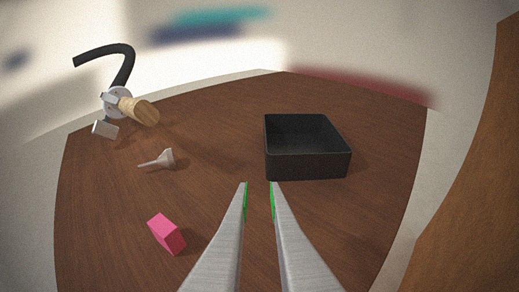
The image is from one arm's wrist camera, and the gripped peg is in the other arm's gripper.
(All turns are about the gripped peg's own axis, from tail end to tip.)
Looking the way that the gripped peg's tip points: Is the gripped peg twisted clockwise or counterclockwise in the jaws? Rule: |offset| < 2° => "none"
counterclockwise

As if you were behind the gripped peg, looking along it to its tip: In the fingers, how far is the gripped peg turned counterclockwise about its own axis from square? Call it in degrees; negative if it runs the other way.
15.4

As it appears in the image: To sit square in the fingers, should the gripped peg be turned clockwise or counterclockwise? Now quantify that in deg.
15.4° counterclockwise
